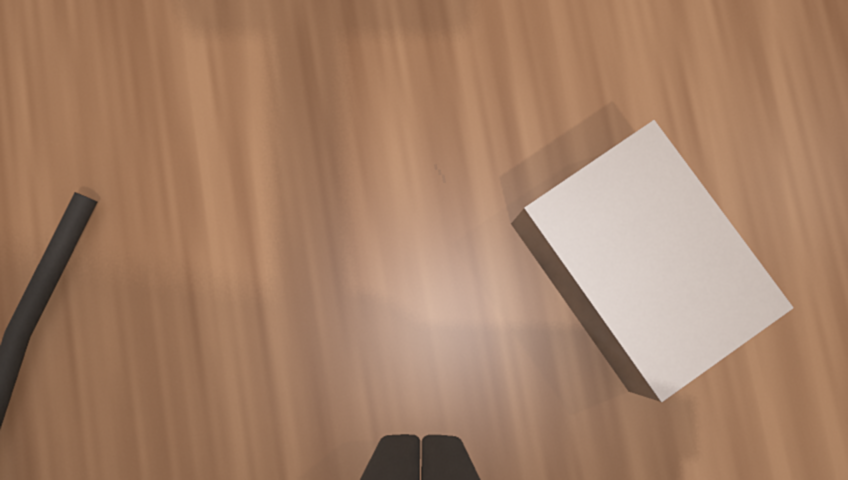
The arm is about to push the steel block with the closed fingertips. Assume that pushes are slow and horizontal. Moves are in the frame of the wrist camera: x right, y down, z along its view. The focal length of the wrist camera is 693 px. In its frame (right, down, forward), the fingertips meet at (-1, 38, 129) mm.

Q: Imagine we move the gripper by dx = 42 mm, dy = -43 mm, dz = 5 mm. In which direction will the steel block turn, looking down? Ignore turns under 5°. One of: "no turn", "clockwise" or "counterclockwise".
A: clockwise

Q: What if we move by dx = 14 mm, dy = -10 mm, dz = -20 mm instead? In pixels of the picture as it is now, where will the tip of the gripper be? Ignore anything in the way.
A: (509, 421)
